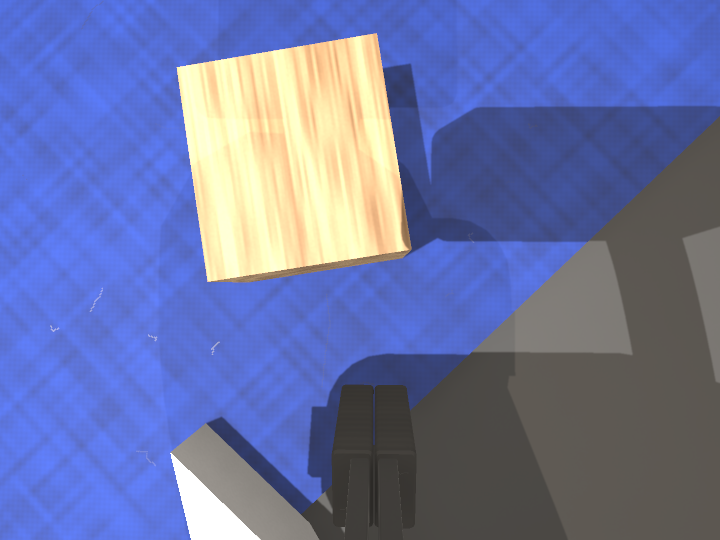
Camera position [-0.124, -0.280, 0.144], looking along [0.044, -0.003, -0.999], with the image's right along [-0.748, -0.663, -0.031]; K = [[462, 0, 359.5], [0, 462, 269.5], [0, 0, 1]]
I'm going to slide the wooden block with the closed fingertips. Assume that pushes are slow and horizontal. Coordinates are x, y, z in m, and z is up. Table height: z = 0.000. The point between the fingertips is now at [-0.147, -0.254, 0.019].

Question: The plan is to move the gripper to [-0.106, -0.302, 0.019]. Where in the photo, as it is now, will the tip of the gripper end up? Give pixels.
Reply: [378, 182]

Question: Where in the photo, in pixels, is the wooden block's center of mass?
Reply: [304, 175]

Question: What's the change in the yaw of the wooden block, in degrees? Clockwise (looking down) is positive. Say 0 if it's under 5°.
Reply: -32
